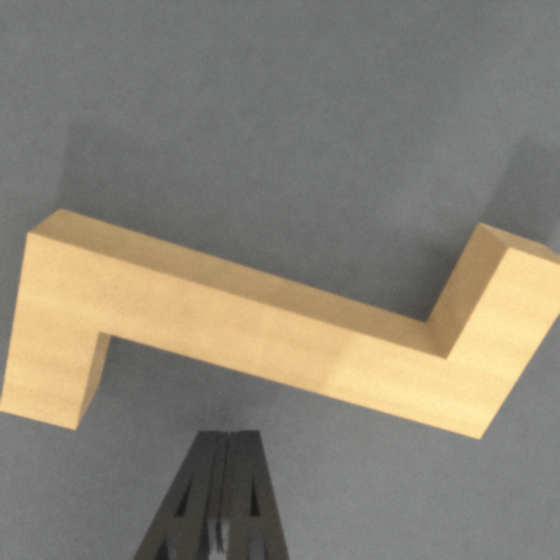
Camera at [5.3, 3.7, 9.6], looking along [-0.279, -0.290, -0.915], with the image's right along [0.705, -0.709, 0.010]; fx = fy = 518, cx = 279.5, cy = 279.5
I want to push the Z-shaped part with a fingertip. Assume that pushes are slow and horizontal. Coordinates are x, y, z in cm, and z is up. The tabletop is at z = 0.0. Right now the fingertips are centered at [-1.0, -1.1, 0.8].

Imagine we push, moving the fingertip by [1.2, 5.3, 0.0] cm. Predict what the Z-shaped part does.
It slides, and turns clockwise by about 20° (seen from above).
